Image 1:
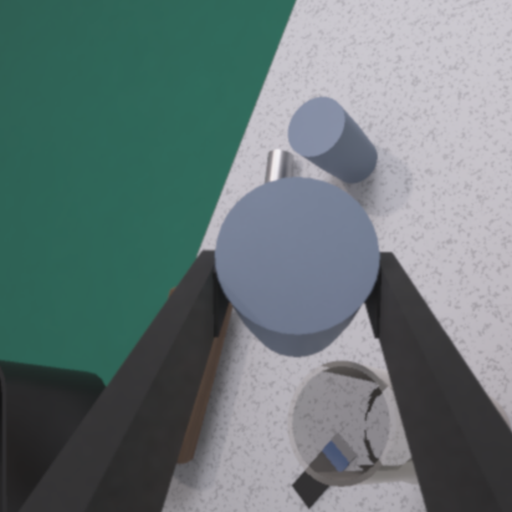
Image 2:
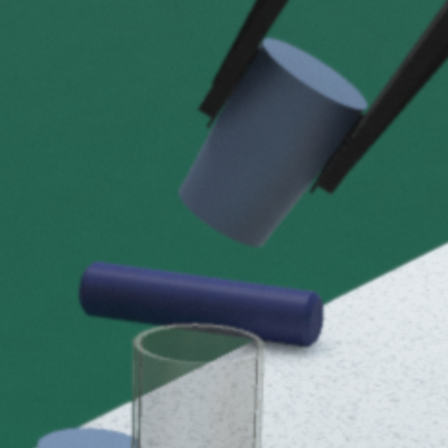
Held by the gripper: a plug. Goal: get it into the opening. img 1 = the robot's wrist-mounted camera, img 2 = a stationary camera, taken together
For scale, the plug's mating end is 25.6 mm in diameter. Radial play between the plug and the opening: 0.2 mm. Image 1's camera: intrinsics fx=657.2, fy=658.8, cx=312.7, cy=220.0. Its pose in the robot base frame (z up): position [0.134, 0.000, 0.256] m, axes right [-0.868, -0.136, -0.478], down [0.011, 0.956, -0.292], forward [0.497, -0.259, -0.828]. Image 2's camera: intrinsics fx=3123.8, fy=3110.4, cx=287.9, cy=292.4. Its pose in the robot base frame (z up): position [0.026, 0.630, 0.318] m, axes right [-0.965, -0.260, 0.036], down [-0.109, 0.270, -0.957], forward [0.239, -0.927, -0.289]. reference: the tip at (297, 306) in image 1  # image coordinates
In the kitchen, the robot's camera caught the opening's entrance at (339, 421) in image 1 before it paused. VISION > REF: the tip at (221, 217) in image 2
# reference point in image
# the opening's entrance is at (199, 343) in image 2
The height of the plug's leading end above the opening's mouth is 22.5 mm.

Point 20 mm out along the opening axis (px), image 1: (297, 418)
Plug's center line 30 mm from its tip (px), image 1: (297, 268)
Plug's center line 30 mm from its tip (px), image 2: (292, 108)
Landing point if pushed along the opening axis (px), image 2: (218, 313)
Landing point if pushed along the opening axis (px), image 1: (342, 323)

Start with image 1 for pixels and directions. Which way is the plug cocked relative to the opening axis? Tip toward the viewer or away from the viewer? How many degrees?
Away, 29.0°

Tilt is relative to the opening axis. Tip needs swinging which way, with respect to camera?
Toward the camera.

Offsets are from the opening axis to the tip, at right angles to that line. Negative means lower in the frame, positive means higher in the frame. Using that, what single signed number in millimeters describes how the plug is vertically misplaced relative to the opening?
+23.1 mm

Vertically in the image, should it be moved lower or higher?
Lower

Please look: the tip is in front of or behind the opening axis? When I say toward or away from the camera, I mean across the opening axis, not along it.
Behind

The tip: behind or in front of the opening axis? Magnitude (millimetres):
Behind, 4.8 mm

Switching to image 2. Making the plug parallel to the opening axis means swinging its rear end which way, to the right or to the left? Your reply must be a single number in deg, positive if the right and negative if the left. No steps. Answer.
-29.9
